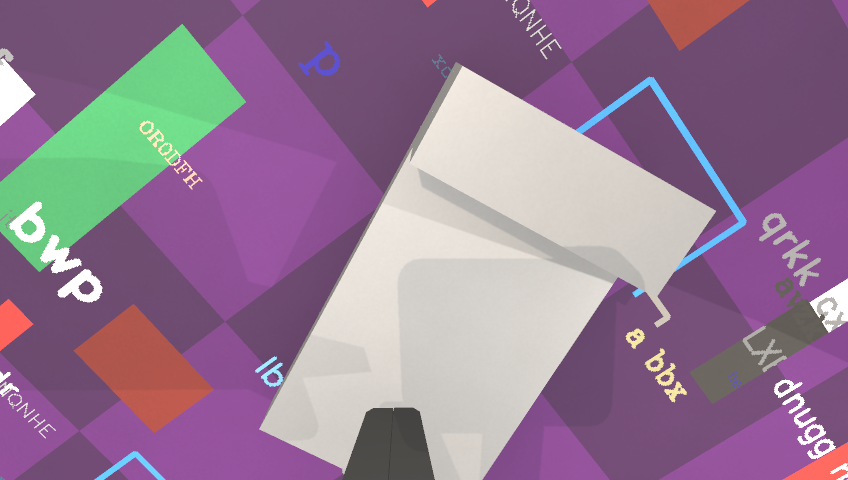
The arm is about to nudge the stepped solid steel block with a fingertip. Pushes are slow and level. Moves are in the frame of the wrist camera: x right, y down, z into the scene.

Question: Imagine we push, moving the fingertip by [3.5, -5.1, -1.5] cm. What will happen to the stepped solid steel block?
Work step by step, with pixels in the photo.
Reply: The push goes from [393, 414] to [560, 191].
In the photo, it goes mostly up.
The center of mass is at [473, 279]. Projected to the push's height, it's at [478, 308].
The push's line passes through the center of mass.
Pushing up, through the center of mass, slides it with almost no turn.
Answer: It slides along with almost no turn.
